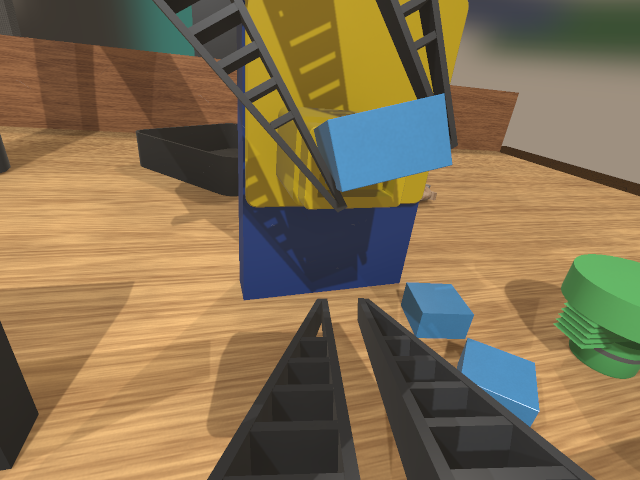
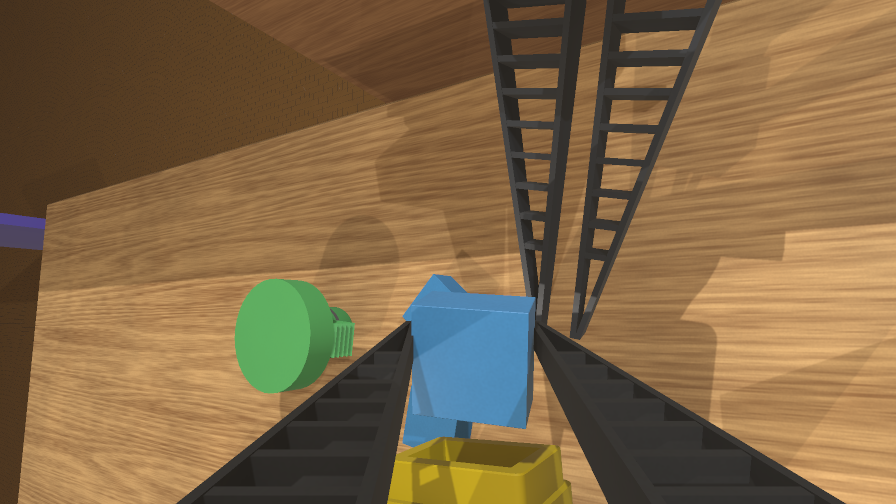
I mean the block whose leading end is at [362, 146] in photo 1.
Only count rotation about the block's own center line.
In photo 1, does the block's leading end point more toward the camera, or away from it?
Away

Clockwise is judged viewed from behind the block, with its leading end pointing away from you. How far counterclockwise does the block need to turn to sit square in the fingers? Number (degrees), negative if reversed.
15

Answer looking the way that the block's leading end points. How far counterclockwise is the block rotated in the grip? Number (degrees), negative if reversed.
-15
